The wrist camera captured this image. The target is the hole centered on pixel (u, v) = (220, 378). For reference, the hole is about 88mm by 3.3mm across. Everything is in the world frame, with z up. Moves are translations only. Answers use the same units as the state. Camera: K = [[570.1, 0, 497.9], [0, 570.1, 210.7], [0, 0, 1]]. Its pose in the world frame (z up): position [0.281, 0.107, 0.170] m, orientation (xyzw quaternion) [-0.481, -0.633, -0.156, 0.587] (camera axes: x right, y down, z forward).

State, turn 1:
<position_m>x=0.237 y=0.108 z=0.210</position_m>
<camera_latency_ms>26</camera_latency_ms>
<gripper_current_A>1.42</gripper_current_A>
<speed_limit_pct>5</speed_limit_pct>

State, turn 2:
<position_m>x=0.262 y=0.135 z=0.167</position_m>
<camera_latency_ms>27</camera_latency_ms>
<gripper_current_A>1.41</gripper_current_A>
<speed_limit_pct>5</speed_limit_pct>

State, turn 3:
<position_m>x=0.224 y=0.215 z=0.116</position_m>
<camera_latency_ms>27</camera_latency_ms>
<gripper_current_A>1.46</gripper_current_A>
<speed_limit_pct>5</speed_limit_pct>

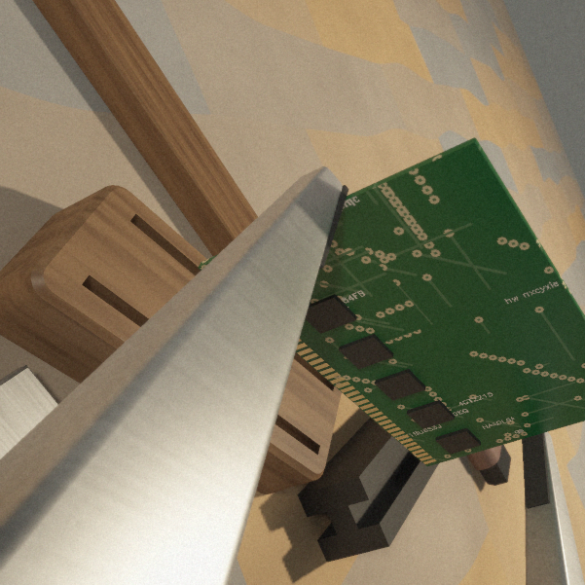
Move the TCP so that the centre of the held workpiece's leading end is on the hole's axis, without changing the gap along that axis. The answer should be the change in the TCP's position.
x=-0.015 y=0.004 z=0.000
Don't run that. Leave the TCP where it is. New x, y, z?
x=0.224 y=0.215 z=0.116
